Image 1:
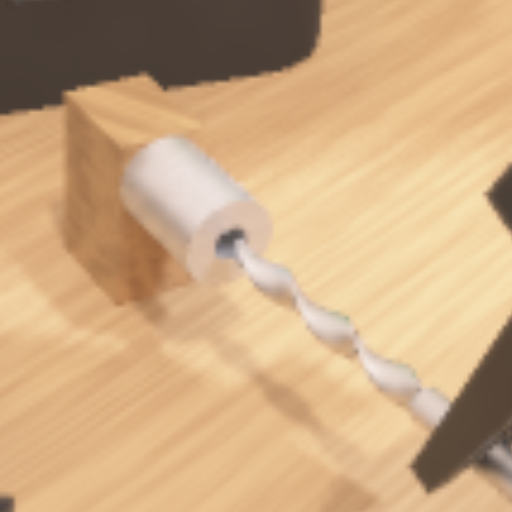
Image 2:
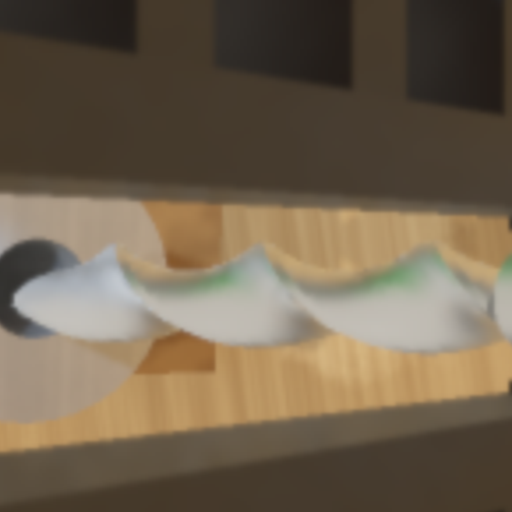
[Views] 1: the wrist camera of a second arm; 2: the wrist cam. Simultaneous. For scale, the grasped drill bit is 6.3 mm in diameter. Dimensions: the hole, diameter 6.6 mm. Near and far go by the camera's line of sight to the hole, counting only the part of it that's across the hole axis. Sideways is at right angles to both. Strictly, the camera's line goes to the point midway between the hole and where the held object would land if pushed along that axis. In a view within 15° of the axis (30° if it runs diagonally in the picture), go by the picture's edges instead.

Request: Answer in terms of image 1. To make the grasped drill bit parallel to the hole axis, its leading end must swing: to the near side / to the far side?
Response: far side
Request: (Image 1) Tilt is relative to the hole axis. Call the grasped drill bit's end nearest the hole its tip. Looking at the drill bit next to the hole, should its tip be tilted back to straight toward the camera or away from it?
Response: Its tip should be tilted back away from the camera.
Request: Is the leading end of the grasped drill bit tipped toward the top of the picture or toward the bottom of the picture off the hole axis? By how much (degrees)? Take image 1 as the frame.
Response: down, 3°
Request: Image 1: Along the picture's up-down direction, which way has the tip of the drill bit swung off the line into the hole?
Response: Downward
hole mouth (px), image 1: [230, 243]
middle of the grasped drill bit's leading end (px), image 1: [240, 252]
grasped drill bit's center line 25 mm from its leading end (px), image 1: [331, 327]
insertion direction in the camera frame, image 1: [-0.57, -0.50, 0.65]
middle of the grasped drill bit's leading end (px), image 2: [61, 291]
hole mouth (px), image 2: [36, 288]
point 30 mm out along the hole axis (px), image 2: [308, 331]
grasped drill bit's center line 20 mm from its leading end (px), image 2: [240, 294]
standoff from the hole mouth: 3.2 mm
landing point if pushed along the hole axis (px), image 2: [35, 287]
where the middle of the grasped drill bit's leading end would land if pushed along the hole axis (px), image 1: [230, 243]
